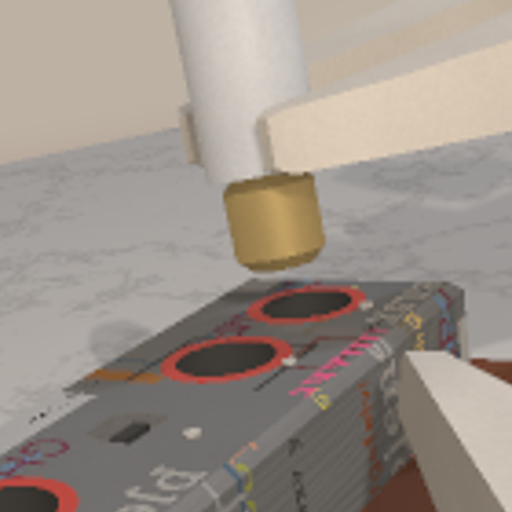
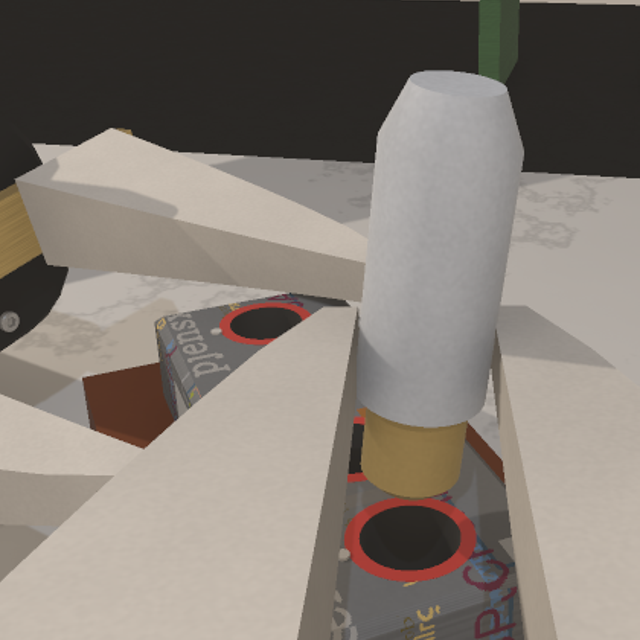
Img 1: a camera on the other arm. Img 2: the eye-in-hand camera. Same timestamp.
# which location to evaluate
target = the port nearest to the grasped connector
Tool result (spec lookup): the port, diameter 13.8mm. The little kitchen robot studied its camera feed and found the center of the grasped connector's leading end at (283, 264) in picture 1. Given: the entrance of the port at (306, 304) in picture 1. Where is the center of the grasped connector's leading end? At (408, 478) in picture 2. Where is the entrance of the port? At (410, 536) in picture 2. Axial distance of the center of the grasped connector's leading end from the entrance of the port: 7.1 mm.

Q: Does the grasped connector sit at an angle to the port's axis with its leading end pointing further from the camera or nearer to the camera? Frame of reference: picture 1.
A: nearer
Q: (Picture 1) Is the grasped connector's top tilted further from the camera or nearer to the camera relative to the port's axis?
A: further
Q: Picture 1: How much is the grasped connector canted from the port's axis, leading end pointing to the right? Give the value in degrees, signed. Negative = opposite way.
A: 4
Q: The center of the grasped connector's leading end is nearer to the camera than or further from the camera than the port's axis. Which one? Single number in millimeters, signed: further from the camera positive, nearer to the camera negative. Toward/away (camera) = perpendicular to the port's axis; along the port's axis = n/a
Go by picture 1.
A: -2.1
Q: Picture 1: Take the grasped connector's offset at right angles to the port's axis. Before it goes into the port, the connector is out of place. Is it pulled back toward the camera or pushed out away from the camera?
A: Pulled back
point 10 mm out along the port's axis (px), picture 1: (297, 240)
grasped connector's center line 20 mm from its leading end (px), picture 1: (256, 130)
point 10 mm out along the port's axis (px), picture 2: (409, 475)
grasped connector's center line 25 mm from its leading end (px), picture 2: (429, 315)
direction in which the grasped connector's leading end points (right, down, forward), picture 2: [-0.11, 0.90, 0.42]
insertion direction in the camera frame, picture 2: [0.01, 0.91, 0.41]
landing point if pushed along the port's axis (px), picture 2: (409, 521)
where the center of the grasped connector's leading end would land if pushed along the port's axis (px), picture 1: (289, 310)
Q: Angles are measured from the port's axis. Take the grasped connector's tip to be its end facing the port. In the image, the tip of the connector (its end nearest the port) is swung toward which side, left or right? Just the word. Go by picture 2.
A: left
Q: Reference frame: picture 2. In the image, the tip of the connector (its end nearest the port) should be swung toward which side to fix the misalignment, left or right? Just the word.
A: right
